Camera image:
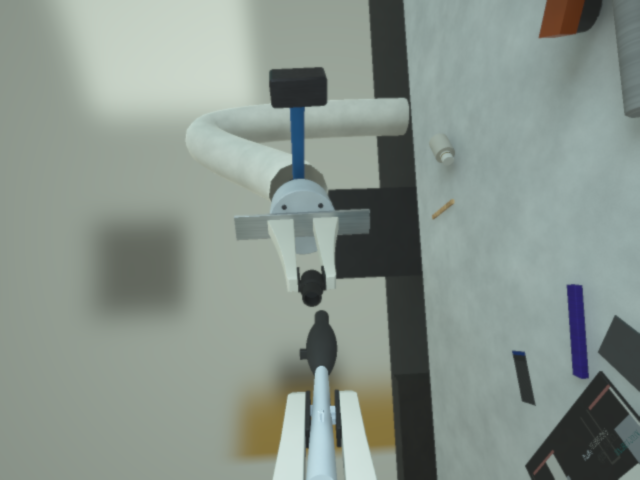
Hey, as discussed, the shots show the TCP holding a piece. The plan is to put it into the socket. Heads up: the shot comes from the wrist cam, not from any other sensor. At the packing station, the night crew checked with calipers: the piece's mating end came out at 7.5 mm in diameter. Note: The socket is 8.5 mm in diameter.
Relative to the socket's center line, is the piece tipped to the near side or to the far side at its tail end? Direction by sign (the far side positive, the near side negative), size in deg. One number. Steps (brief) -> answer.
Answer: If it were straight, the piece would be seen about 34° from end-on
It's seen about 35° from end-on
Its tail end leans 35 - 34 = 1° to the far side, so its leading end points to the near side
Answer: 1

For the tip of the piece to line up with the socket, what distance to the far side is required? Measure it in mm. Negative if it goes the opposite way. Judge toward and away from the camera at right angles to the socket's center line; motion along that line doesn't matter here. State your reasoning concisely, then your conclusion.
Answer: Leading end at (321, 315), socket at (311, 298)
Gap along the axis ≈ 18.1 mm
Pushed straight in, it lands at (320, 297)
Its miss has a component of 0.5 px to the near side
Scale that way ≈ 1.51 px/mm
Offset = 0.5 / 1.51 = 0.3 mm
Answer: 0.3

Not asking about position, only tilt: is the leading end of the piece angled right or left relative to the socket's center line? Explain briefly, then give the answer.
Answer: Leading end at (321, 315)
50 mm back along its center line: (321, 391)
If it were straight, that would be at (326, 390)
The difference has a component of 4.4 px left
At about 2.59 px/mm, that's 4.4 / 2.59 = 1.7 mm
Its tail end leans asin(1.7 / 50) = 2° that way, so its leading end points right
Answer: right

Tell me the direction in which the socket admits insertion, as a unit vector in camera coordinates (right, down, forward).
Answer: [-0.04, -0.35, 0.94]

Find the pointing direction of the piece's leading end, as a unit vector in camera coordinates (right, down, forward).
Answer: [0.00, -0.37, 0.93]

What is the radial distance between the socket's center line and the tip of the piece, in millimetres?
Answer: 5.0 mm
